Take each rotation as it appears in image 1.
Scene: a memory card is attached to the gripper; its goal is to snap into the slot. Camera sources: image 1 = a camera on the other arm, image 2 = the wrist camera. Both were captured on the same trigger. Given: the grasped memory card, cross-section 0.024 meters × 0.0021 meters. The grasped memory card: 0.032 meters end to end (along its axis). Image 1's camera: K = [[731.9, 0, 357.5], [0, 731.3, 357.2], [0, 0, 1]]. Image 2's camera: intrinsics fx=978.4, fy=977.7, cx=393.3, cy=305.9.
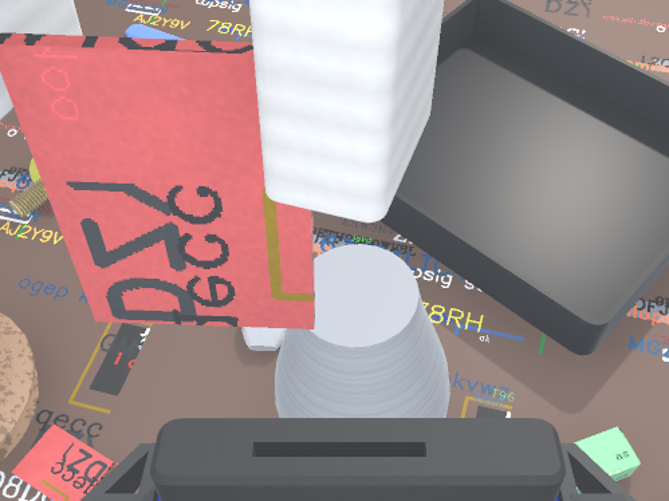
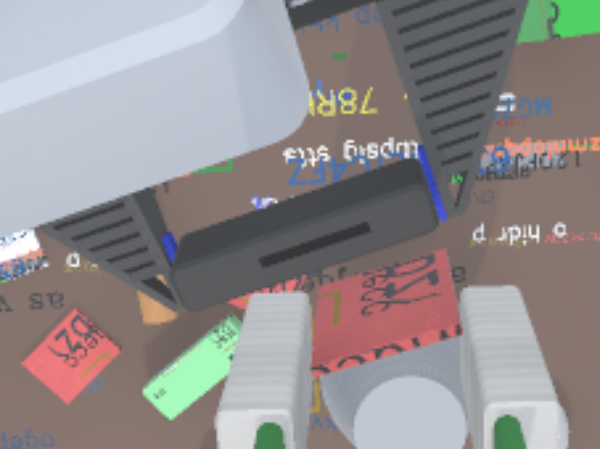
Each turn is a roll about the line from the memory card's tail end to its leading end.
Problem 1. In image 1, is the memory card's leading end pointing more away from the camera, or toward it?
Away
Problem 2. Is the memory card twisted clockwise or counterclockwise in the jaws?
Counterclockwise
